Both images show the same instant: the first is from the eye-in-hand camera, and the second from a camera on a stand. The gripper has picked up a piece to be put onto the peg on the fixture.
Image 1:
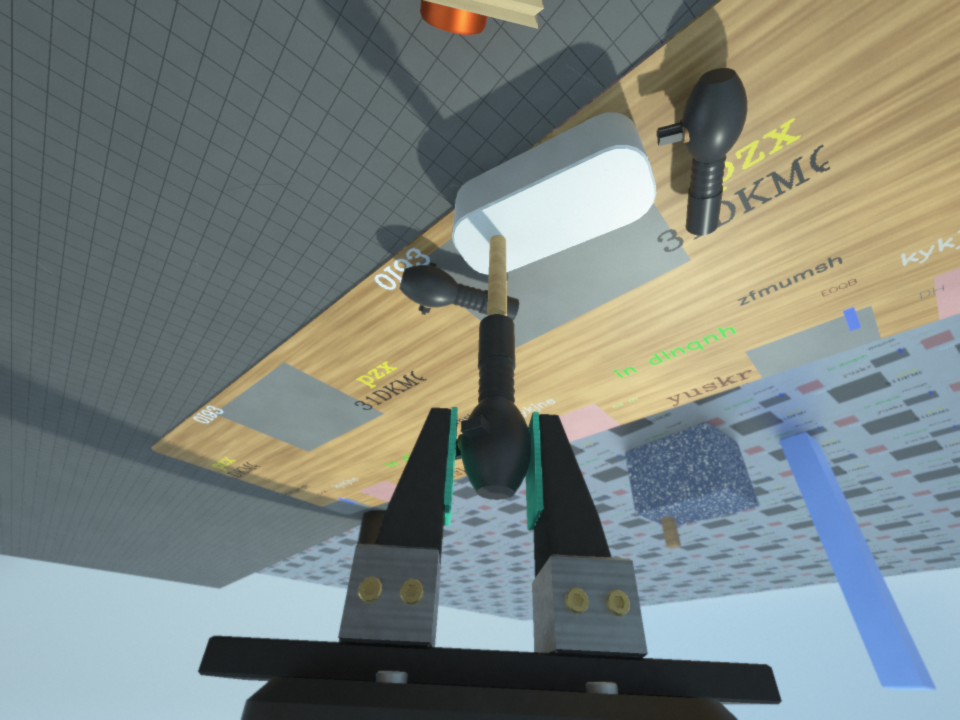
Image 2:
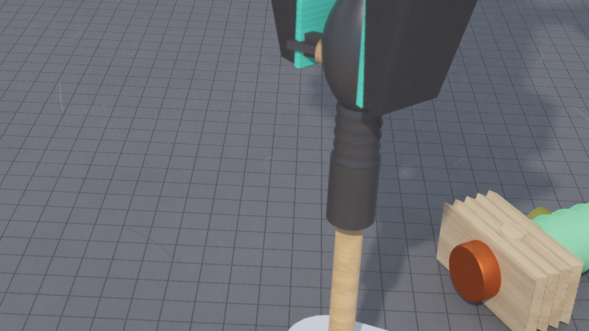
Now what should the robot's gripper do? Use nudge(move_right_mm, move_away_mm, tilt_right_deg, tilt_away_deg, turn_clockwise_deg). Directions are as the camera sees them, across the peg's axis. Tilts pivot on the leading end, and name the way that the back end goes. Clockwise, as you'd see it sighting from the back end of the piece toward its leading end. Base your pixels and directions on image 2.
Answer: nudge(0.1, 0.0, 0, 0, 0)
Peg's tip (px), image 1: (497, 316)
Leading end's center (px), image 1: (496, 325)
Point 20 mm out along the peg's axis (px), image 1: (496, 364)
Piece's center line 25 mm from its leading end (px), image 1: (496, 389)
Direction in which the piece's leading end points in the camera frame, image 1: [0.03, -0.79, 0.62]
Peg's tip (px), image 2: (349, 232)
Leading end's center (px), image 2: (350, 217)
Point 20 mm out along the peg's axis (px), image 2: (355, 159)
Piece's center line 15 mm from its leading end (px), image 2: (355, 162)
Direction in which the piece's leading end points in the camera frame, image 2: [-0.04, 0.86, 0.51]
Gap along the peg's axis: 4.1 mm
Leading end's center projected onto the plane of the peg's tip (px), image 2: (349, 232)
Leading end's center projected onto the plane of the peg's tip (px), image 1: (496, 316)
